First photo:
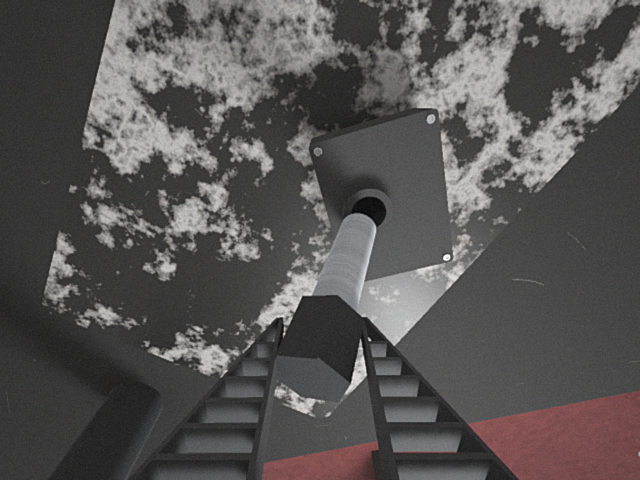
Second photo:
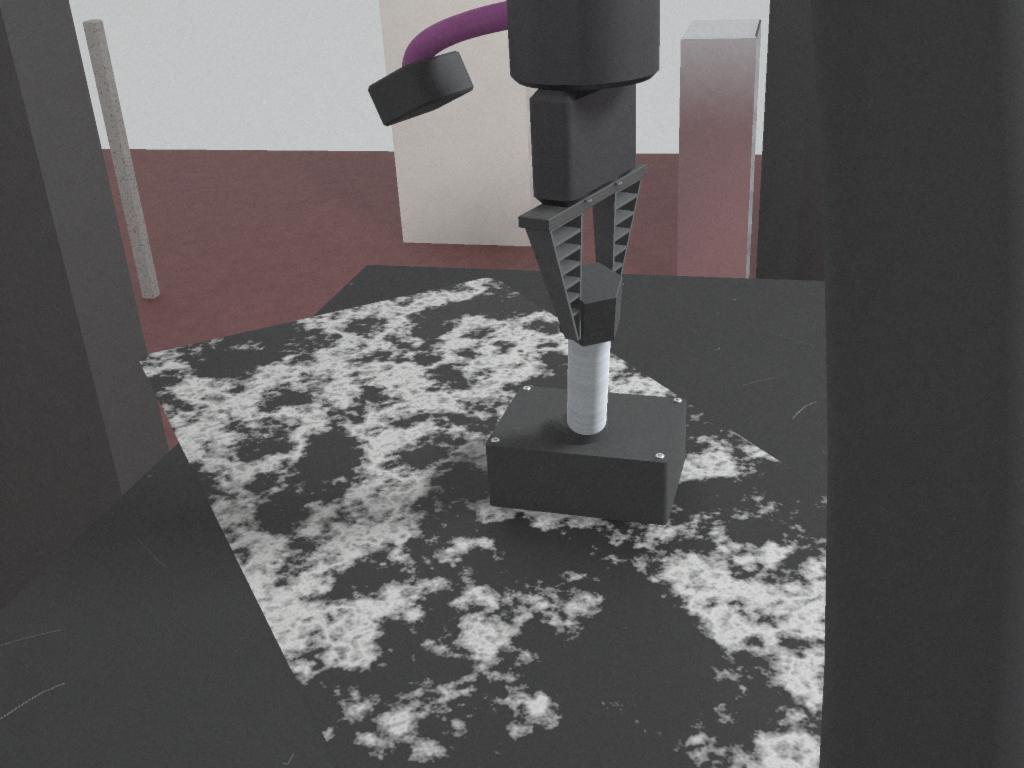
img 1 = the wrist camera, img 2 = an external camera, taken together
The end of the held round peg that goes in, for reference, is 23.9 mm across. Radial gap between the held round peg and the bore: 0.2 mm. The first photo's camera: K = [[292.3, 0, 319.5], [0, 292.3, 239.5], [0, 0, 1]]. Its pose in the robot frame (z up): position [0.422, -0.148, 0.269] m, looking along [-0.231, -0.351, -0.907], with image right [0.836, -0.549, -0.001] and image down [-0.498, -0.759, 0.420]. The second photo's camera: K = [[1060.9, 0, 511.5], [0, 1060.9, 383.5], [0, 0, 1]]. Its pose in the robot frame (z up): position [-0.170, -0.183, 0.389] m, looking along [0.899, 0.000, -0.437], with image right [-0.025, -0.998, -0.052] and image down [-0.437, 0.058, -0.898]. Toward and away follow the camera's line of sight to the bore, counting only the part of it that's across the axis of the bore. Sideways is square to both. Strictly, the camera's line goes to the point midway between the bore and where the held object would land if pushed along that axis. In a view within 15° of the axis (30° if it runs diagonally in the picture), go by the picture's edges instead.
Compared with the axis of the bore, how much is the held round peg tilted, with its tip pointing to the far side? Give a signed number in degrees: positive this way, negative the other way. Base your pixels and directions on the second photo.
20

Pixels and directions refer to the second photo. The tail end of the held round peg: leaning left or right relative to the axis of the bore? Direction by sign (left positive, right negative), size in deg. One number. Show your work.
Tip at [586, 422]
50 mm back along its center line: [588, 364]
If it were straight, that would be at [584, 347]
The difference has a component of 3.3 px right
At about 1.71 px/mm, that's 3.3 / 1.71 = 1.9 mm
Its tail end leans asin(1.9 / 50) = 2° that way, so its tip points left
=> -2

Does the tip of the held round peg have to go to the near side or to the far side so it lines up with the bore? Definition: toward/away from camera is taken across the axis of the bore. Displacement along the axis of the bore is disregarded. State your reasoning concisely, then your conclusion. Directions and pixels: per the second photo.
The second photo: tip at [586, 422], bore at [579, 420]
The first photo: tip at [359, 226], bore at [368, 213]
Let g be the gap along the axis, d the offset away from the second photo's camera, and s the offset to the right in the second photo
s ≈ 4.3 mm
In the second photo it looks -1.6 mm out along the axis: 0.88 g + 0.47 d = -1.6
In the first photo it looks -9.8 mm across the axis (right is positive): 1.0 d + 0.05 s = -9.8
Solving: g = 3.5 mm, d = -10.0 mm
=> Far side

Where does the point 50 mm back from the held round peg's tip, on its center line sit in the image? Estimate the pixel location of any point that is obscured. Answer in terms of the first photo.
[343, 274]

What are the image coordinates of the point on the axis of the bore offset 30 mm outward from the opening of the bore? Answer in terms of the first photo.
[376, 230]

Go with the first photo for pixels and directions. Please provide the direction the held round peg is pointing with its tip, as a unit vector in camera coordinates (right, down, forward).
[0.28, -0.58, 0.77]

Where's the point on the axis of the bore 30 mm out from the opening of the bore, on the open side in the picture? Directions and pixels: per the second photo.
[578, 376]

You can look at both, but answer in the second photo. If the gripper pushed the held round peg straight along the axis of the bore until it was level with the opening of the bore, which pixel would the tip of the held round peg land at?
[586, 427]

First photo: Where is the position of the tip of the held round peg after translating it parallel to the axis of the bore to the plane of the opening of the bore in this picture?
[358, 224]

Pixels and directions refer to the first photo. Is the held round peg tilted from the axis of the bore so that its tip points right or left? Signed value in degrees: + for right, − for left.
20

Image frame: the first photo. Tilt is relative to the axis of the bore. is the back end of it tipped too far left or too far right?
left

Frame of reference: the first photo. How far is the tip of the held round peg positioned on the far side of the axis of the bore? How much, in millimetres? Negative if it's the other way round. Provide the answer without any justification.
5.4

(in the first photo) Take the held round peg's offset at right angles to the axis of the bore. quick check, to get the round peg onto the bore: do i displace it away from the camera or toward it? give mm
toward the camera, 5.4 mm

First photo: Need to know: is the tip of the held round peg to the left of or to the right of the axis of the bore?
Left

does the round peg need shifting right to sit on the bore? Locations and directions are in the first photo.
yes
